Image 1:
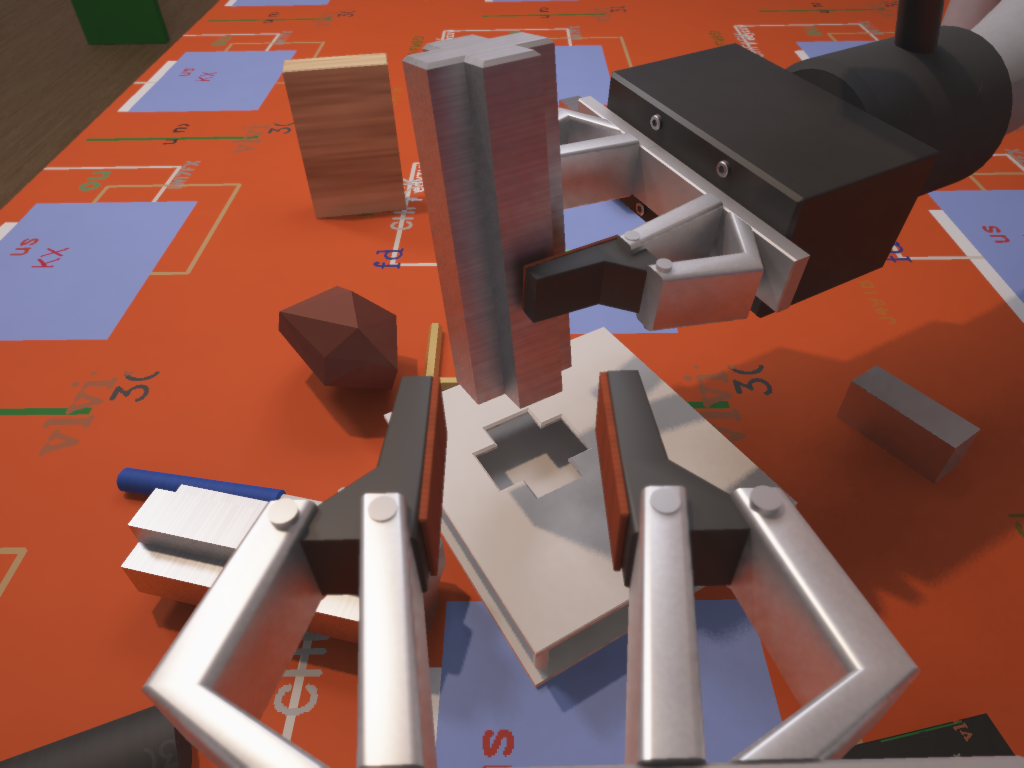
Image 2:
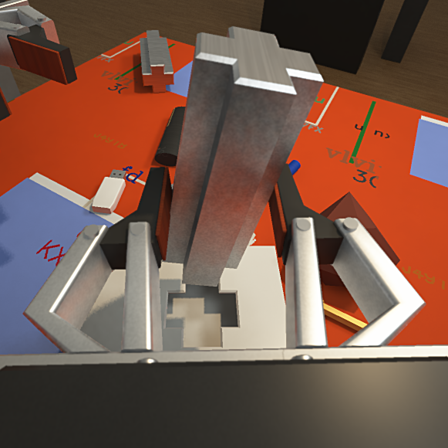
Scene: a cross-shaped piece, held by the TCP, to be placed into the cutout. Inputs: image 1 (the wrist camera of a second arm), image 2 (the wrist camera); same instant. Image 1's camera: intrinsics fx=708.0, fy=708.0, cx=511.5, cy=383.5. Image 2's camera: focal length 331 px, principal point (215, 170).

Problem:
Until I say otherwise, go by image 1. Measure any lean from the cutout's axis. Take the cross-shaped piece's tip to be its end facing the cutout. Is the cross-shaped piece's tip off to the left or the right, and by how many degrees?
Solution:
The right, 4°

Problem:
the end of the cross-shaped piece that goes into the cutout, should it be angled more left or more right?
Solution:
left

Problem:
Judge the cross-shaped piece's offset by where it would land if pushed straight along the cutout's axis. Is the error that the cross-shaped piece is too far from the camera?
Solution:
No

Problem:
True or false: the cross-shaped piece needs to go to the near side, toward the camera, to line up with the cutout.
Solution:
False

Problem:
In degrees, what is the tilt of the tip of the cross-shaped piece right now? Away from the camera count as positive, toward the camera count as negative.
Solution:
-7°

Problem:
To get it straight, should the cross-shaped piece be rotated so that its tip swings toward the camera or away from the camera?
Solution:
Away from the camera

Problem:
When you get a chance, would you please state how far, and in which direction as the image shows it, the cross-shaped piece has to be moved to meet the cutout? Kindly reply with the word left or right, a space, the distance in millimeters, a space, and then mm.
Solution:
right 6 mm
